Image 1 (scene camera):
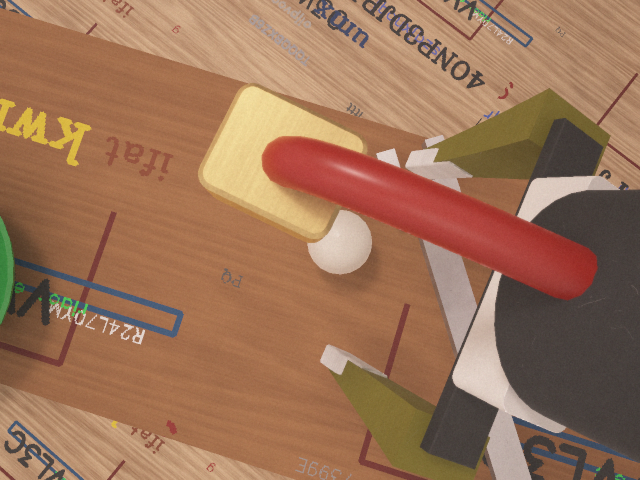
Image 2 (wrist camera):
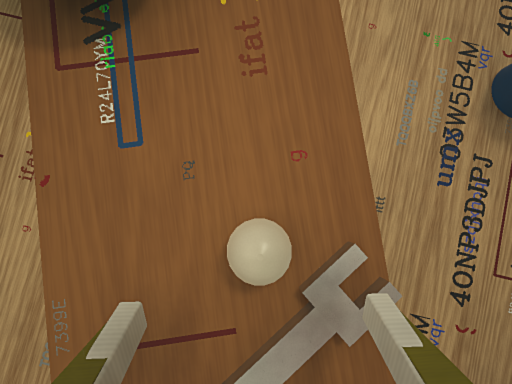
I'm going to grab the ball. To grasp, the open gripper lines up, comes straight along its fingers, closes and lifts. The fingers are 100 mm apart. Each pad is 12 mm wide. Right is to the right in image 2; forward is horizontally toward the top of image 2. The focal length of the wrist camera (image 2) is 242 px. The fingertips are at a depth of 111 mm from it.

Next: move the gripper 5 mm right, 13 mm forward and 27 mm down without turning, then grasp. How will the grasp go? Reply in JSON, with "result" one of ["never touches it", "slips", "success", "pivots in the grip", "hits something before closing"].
{"result": "success"}
